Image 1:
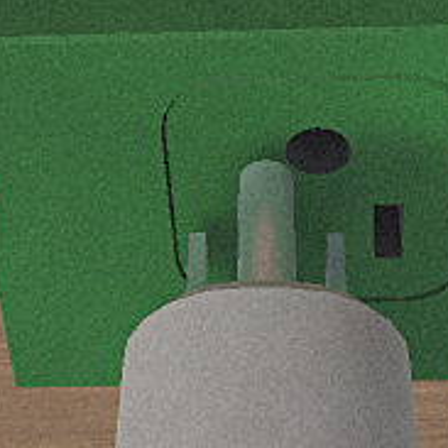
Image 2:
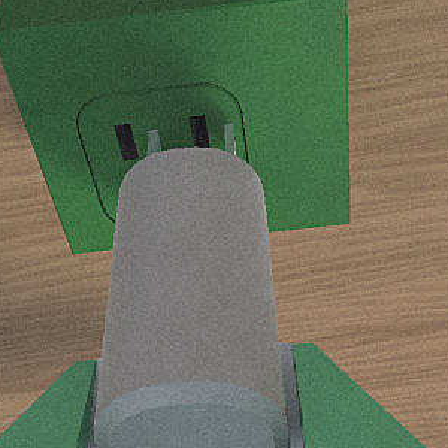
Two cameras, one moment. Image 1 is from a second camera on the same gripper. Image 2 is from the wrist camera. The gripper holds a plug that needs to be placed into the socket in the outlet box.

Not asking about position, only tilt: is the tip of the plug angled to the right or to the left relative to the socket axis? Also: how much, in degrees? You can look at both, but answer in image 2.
0°
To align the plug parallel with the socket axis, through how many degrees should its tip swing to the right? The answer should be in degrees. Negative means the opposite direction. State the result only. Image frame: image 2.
0
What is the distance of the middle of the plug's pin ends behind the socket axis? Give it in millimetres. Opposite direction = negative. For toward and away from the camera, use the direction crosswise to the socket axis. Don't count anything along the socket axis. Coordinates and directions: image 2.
-0.8
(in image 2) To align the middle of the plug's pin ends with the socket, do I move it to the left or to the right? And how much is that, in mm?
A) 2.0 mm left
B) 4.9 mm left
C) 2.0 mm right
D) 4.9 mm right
B
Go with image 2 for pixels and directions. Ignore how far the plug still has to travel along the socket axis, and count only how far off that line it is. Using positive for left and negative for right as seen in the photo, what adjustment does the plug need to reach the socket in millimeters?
+4.9 mm
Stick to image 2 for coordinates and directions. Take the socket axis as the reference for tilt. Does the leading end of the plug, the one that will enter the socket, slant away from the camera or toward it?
away
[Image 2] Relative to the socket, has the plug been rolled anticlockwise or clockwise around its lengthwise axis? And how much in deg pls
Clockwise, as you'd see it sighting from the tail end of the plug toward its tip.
clockwise, 3°
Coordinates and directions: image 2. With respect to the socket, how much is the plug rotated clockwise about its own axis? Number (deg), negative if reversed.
3
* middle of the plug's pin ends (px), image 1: [266, 215]
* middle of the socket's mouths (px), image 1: [319, 195]
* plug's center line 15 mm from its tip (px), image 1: [266, 381]
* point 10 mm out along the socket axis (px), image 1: [324, 296]
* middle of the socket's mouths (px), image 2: [168, 161]
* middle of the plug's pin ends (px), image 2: [196, 165]
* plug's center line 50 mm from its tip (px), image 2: [196, 394]
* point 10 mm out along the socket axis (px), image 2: [167, 198]
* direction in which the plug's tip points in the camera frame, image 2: [-0.05, -0.69, 0.72]
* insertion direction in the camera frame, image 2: [-0.06, -0.72, 0.69]
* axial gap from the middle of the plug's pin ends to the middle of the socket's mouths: 2.0 mm
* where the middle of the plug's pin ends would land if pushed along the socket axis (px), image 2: [196, 158]
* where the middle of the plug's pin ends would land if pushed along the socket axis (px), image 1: [266, 197]
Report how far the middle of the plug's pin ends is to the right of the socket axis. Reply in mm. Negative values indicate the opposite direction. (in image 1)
-5.0
